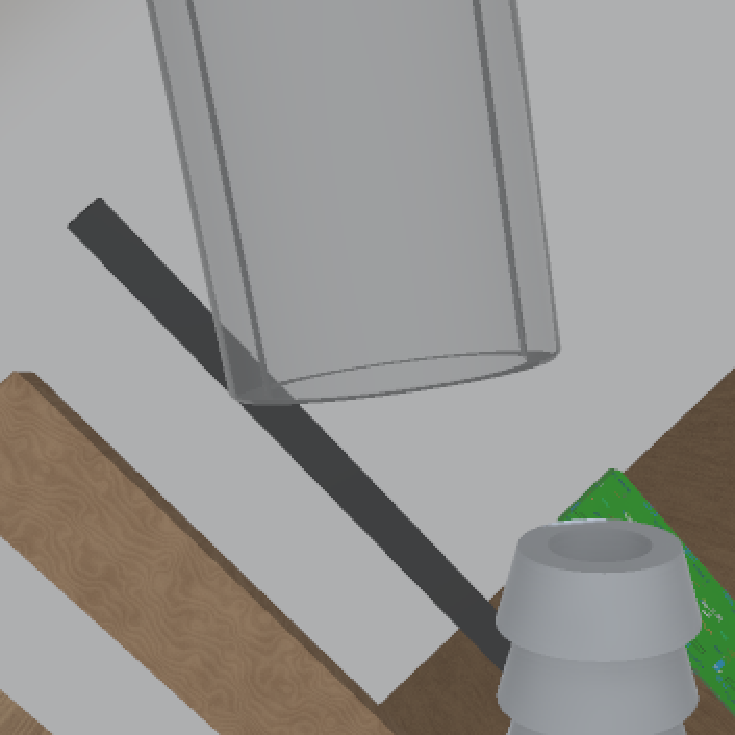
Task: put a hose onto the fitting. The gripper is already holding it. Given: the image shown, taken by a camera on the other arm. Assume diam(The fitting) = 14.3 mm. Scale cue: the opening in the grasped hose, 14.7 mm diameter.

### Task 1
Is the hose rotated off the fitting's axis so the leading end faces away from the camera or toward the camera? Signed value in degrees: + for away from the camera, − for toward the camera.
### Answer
-5
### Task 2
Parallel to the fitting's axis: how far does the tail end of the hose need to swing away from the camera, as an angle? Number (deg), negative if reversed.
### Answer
-5
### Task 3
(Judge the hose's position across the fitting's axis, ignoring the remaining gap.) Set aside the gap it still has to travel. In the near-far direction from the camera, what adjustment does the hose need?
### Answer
Move it farther from the camera.
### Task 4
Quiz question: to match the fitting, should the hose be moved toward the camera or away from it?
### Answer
Away from it
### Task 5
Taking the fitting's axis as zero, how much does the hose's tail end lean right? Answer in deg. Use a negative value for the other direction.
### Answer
-7
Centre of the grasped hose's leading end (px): (398, 375)
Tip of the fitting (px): (600, 544)
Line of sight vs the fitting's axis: 71°
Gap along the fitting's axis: 13.1 mm
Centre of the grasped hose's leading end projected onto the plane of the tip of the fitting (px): (409, 592)
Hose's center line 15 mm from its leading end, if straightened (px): (384, 85)
